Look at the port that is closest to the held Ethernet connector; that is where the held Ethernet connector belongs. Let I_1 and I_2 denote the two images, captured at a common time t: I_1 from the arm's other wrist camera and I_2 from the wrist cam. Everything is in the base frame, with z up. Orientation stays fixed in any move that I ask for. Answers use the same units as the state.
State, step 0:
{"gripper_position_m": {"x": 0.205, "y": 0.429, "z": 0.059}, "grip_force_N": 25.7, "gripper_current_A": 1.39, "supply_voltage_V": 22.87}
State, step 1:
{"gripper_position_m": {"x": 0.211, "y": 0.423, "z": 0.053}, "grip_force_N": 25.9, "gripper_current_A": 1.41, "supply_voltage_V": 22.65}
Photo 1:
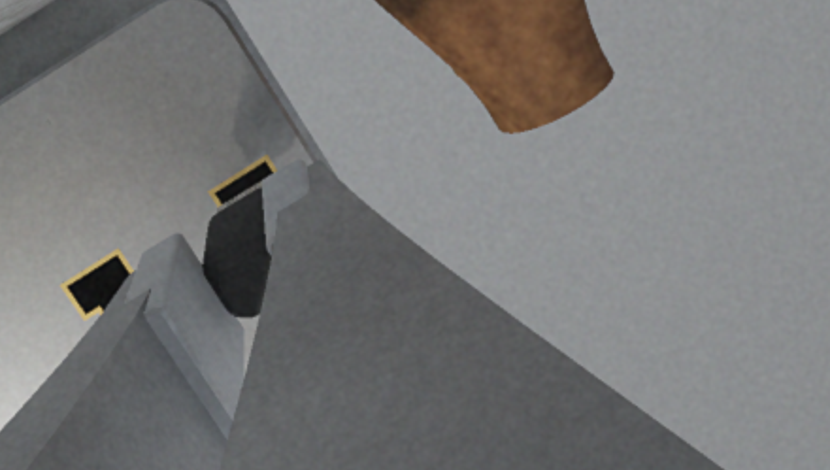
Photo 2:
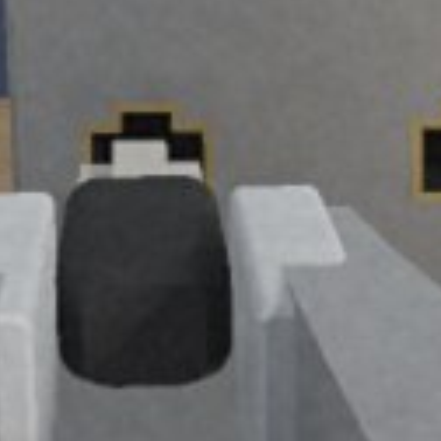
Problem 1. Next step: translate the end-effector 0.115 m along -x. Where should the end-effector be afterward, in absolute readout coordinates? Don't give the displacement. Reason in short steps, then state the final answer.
Now at {"x": 0.211, "y": 0.423, "z": 0.053}
Move by {"x": -0.115, "y": 0.000, "z": 0.000}
x: 0.211 - 0.115 = 0.096
y: 0.423 + 0.000 = 0.423
z: 0.053 + 0.000 = 0.053
Answer: {"x": 0.096, "y": 0.423, "z": 0.053}

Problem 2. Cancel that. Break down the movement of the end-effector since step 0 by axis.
{"x": 0.006, "y": -0.006, "z": -0.006}
